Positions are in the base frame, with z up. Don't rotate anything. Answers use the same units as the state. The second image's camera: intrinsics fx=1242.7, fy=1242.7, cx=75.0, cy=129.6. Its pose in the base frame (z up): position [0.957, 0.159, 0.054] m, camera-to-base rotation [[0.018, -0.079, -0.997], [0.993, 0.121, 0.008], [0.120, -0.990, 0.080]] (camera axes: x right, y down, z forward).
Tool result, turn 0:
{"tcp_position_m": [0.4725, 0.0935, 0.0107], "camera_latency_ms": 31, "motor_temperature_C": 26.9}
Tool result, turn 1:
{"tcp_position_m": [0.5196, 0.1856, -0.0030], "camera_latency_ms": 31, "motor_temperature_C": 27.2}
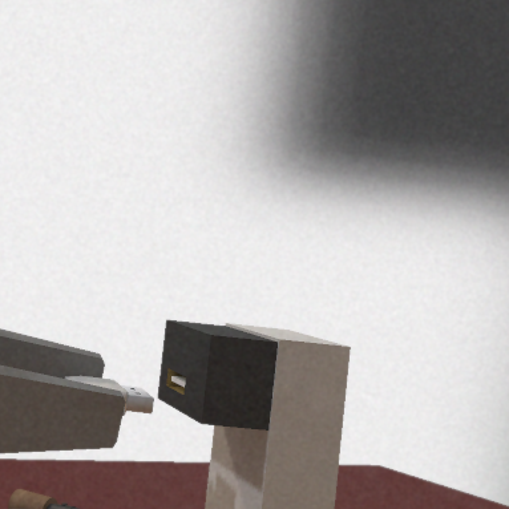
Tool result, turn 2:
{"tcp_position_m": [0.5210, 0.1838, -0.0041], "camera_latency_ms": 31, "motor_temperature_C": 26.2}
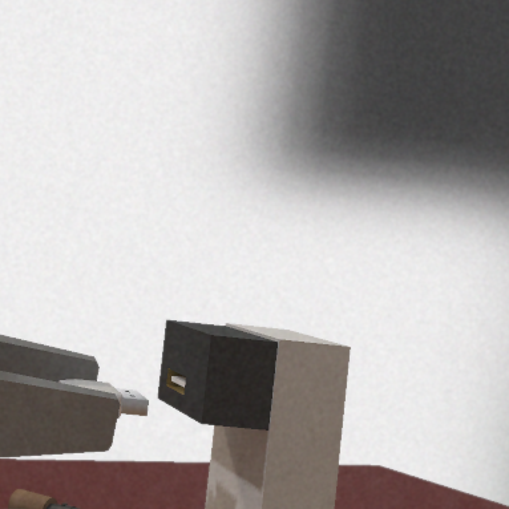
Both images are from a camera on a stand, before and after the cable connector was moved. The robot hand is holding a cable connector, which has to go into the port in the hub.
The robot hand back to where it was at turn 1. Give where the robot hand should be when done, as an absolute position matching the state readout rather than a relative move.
[0.5196, 0.1856, -0.0030]

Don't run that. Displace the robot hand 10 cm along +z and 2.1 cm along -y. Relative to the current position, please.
[0.0000, -0.0210, 0.1000]
